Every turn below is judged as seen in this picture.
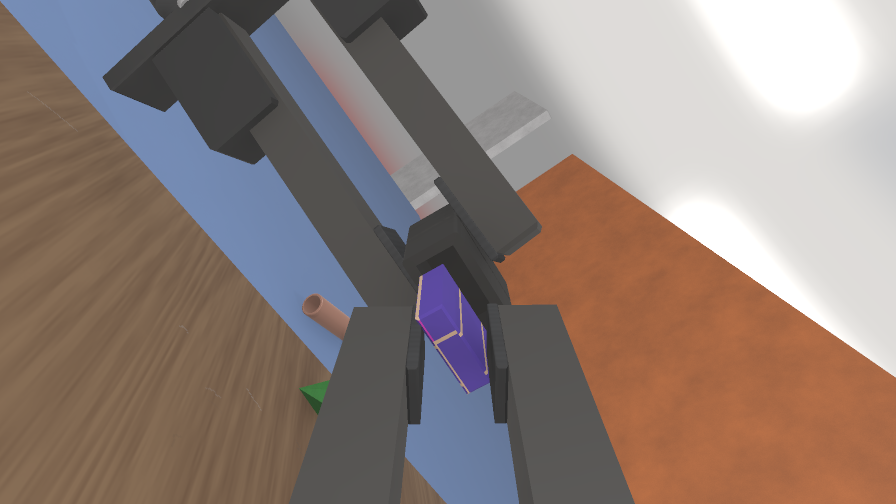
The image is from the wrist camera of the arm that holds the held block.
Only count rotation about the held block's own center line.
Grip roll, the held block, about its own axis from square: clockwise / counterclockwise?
counterclockwise
